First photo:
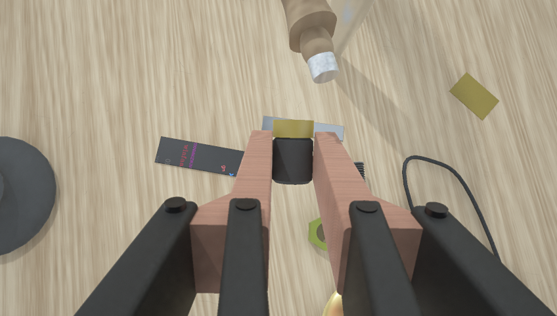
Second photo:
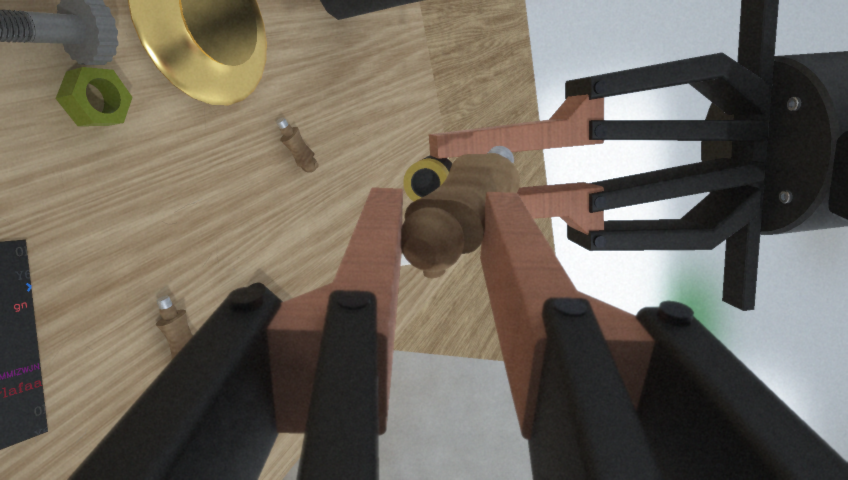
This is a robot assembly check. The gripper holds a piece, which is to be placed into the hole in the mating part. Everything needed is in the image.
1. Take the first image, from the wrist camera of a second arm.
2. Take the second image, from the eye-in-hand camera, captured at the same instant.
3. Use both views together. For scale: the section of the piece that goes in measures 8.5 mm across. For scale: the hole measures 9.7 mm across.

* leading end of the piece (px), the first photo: (326, 77)
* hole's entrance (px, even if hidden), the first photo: (293, 120)
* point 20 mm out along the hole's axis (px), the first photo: (294, 67)
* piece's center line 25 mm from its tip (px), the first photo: (303, 7)
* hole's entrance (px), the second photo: (425, 183)
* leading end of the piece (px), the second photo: (501, 158)
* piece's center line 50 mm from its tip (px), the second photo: (433, 237)
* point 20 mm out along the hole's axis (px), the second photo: (414, 192)
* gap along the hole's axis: 12.4 mm
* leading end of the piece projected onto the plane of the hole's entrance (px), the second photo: (502, 154)
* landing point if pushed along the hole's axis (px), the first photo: (325, 118)
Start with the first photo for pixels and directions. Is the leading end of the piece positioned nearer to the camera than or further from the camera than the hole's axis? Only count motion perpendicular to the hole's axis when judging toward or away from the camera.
nearer
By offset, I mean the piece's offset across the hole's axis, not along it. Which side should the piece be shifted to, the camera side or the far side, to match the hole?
The far side, 26.0 mm.
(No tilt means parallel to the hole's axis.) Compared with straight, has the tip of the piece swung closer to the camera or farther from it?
closer
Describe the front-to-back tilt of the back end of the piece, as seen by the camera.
Leaning away from the camera
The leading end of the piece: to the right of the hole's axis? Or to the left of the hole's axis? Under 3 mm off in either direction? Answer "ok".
right
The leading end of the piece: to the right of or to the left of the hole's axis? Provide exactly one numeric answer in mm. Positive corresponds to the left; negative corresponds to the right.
-10.7
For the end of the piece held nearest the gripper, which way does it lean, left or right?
left
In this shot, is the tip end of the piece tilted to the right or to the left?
It's tilted to the right.
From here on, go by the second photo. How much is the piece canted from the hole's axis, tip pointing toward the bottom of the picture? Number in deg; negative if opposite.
-17
